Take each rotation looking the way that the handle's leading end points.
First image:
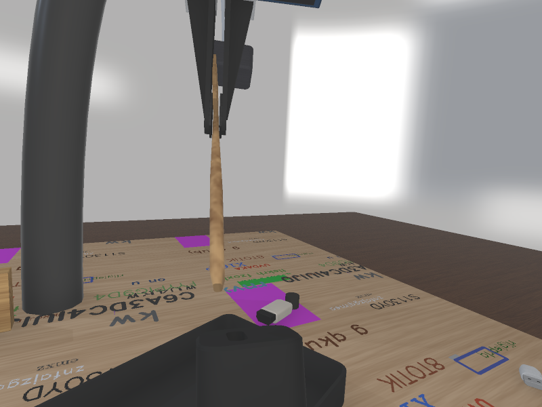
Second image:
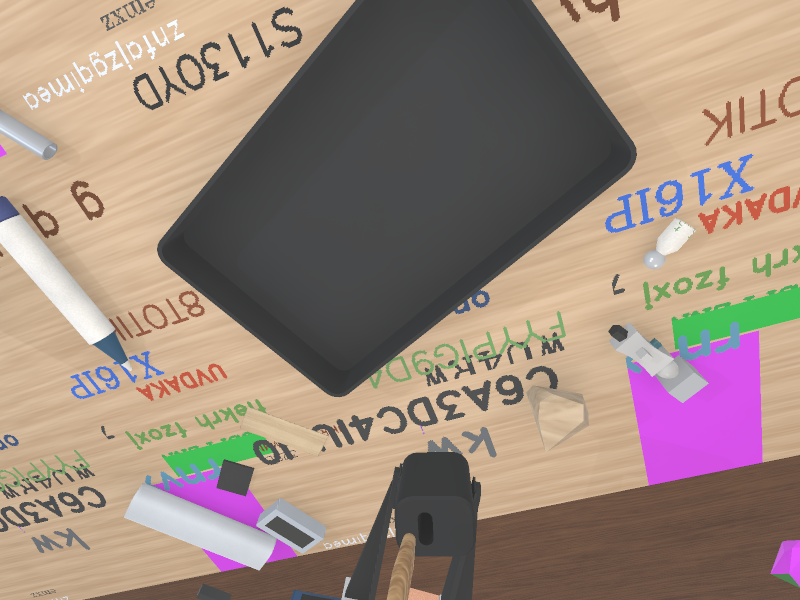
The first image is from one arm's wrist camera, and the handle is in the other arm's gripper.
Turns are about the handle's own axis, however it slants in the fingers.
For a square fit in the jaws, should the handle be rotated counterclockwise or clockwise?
Counterclockwise
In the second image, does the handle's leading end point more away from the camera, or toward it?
Away
